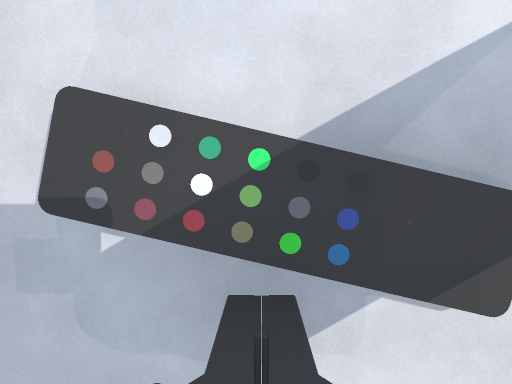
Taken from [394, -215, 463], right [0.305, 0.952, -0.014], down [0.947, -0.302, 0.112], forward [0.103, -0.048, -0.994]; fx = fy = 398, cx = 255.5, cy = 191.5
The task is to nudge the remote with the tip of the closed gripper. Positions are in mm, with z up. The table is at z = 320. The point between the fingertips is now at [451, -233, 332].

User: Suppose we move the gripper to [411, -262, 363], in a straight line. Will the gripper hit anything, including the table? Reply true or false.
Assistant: false
